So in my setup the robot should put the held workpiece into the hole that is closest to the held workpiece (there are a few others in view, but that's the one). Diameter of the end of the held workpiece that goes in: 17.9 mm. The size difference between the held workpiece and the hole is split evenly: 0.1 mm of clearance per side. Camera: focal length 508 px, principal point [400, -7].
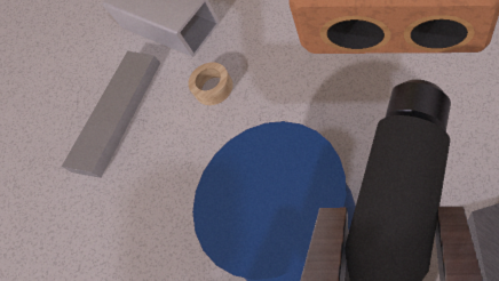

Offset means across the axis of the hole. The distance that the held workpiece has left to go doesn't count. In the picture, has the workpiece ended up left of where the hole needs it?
Yes
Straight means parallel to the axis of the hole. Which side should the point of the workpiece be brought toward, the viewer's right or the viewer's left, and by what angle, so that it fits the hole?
The viewer's left, 13°
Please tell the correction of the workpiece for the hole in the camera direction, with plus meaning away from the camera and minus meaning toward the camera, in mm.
-3 mm
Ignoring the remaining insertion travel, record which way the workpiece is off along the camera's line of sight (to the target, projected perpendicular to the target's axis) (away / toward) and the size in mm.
Away, 3 mm
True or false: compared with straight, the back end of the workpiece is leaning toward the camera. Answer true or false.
true
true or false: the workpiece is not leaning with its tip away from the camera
false
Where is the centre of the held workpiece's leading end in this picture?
[422, 90]
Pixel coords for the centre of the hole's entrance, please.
[438, 34]
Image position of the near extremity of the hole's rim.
[438, 19]
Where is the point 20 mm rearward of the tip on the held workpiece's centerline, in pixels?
[409, 153]
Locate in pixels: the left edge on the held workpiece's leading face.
[402, 87]
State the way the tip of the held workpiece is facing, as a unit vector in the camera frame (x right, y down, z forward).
[0.21, -0.75, 0.62]
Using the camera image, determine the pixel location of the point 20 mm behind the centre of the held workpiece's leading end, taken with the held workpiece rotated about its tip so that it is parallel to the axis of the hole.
[425, 157]
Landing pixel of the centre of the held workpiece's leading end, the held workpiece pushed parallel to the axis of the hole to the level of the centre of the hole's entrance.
[420, 39]
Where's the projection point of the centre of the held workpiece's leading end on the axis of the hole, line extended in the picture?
[442, 86]
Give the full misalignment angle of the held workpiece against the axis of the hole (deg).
14
